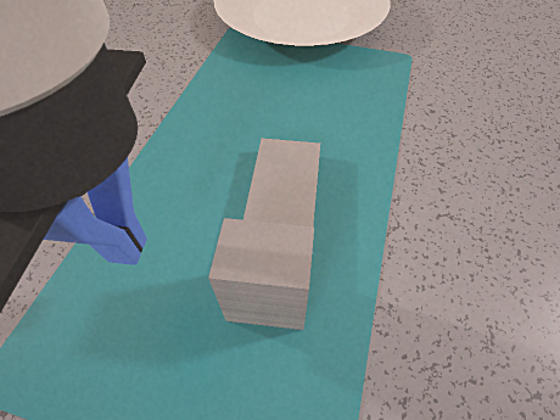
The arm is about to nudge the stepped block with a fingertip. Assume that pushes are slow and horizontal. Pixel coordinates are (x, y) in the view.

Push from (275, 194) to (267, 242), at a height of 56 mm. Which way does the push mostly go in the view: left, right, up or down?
down

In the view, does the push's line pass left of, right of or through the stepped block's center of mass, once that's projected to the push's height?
Through it

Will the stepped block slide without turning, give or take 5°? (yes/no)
yes
